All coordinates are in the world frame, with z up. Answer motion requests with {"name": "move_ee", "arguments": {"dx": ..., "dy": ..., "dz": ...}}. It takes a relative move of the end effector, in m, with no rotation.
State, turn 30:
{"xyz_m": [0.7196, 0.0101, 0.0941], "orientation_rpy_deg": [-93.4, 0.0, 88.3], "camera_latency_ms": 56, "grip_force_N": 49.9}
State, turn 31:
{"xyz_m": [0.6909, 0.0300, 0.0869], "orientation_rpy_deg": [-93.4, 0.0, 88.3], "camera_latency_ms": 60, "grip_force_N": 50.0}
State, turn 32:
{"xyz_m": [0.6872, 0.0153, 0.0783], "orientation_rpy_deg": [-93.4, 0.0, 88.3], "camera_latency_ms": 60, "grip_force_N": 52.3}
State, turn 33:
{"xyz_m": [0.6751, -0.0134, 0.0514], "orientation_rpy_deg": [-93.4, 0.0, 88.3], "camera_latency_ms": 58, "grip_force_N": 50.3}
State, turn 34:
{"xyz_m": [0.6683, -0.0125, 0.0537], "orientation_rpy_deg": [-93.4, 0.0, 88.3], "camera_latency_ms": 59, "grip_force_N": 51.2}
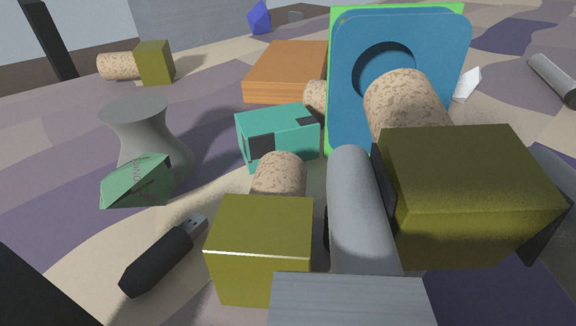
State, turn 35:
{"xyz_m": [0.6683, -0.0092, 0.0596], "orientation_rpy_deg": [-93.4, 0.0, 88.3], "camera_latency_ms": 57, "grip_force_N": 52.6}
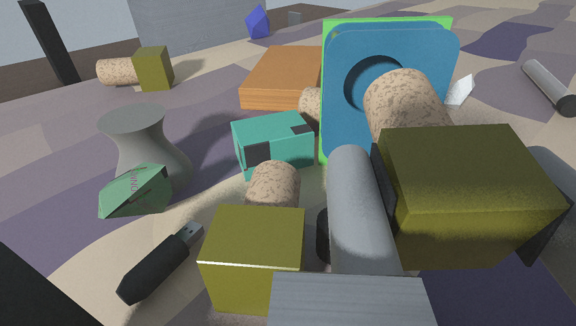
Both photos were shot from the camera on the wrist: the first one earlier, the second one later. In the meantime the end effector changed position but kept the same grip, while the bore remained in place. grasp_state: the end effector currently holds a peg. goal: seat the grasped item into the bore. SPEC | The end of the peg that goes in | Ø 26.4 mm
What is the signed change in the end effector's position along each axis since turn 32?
[-0.0189, -0.0245, -0.0187]
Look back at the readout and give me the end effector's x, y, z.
[0.6683, -0.0092, 0.0596]
